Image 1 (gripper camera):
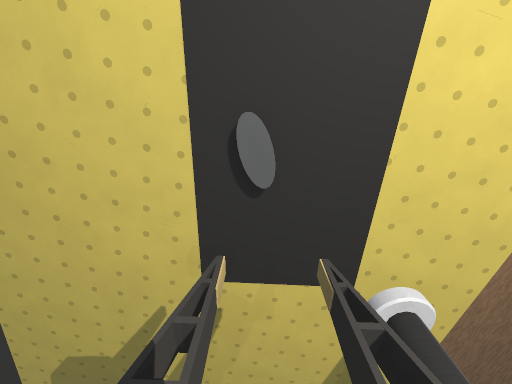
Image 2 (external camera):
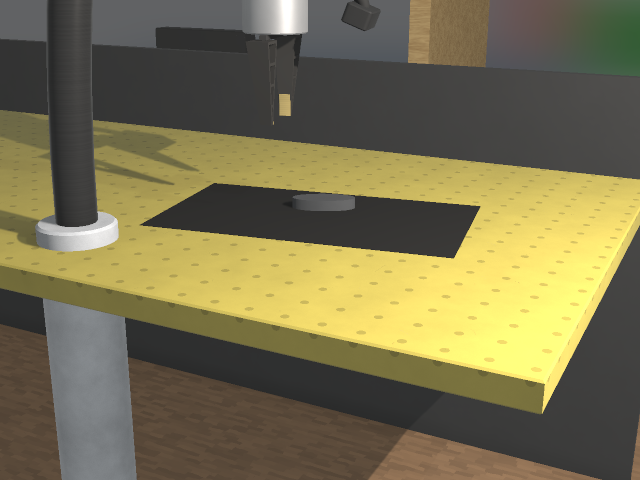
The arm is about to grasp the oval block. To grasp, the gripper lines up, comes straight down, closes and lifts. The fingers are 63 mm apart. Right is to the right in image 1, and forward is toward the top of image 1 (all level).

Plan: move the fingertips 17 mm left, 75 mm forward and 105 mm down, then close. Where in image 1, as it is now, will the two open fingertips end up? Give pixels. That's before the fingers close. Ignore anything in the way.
[220, 134] and [282, 135]

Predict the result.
It's held firmly, and lifts cleanly.
